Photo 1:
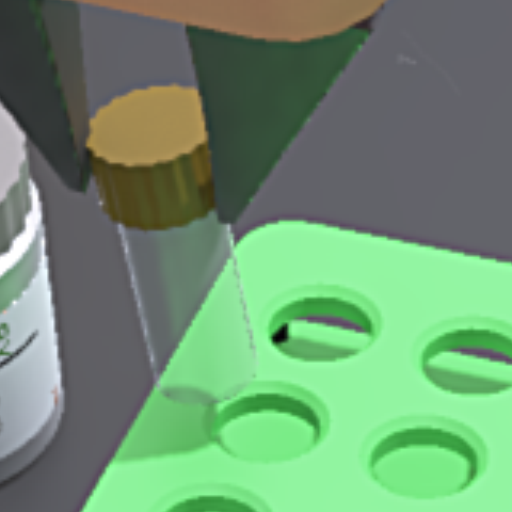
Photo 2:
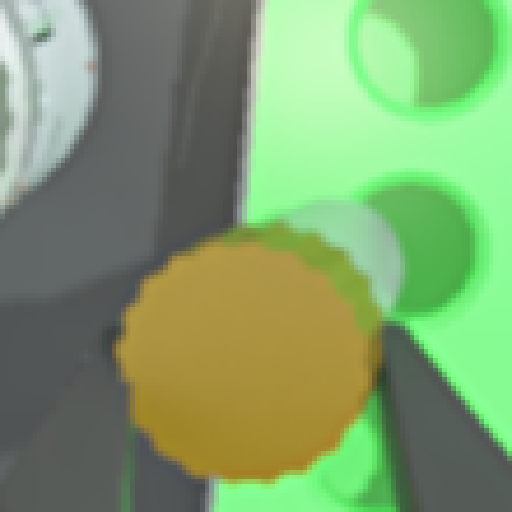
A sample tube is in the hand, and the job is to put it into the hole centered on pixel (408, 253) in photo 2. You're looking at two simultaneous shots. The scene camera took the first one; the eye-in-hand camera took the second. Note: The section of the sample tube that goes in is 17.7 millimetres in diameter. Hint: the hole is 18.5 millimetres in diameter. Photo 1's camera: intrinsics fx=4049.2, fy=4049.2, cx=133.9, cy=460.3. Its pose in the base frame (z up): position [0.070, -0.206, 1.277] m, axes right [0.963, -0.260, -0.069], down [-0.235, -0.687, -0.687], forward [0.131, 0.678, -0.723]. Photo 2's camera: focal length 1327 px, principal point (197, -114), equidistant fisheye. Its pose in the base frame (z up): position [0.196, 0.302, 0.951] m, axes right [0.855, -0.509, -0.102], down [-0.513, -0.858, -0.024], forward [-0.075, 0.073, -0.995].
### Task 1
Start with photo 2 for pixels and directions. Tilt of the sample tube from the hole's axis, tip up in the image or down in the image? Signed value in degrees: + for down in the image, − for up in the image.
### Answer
-1

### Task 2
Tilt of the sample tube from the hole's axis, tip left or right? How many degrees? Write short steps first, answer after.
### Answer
Tip at (331, 266)
50 mm back along its center line: (246, 361)
If it were straight, that would be at (336, 358)
The difference has a component of 90.0 px left
At about 11.6 px/mm, that's 90.0 / 11.6 = 7.8 mm
Its rear end leans asin(7.8 / 50) = 9° that way, so its tip points right
Final answer: 9° right
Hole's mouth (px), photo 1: (266, 421)
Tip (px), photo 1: (208, 375)
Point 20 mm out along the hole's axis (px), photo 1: (265, 330)
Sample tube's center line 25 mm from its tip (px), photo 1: (181, 258)
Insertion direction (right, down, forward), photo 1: [0.03, 0.75, 0.66]
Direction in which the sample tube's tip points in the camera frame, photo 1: [0.19, 0.76, 0.62]
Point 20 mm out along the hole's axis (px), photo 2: (420, 279)
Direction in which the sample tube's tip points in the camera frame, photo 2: [0.25, 0.11, 0.96]
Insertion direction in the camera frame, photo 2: [0.09, 0.12, 0.99]
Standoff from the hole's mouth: 8.4 mm
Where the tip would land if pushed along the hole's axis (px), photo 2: (331, 256)
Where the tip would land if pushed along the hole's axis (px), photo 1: (209, 413)

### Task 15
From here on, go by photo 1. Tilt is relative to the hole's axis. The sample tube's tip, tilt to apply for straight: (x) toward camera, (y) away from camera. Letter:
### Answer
y

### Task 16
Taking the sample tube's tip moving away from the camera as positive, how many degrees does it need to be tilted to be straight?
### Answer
2°

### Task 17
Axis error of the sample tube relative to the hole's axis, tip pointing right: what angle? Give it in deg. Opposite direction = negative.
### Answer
+9

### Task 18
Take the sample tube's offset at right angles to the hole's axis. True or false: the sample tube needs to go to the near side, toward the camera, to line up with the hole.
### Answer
True

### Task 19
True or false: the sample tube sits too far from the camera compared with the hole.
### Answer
True
